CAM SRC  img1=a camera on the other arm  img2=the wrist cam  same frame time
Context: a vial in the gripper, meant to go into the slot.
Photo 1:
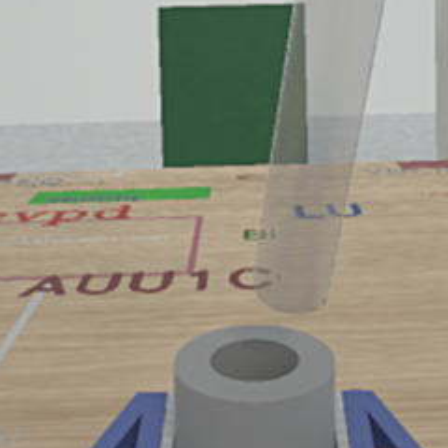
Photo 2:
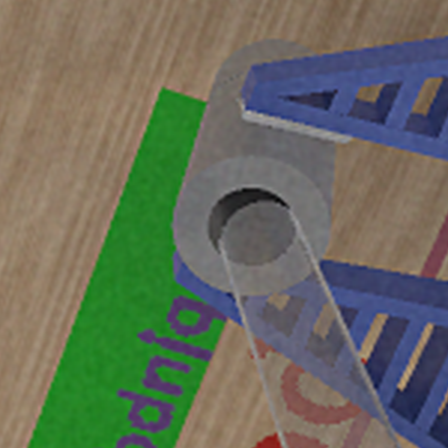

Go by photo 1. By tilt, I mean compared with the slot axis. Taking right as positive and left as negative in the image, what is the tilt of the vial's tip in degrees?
-8.2°

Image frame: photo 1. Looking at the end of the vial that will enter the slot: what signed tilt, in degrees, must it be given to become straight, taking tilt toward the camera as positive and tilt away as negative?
13.7°

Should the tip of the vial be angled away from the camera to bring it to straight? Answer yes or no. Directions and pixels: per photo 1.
no

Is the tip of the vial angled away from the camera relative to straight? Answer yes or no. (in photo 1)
yes

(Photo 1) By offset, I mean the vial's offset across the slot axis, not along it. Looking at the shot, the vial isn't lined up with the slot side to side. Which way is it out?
Right

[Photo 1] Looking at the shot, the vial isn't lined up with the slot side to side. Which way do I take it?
Left

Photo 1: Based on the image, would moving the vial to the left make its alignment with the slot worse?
No
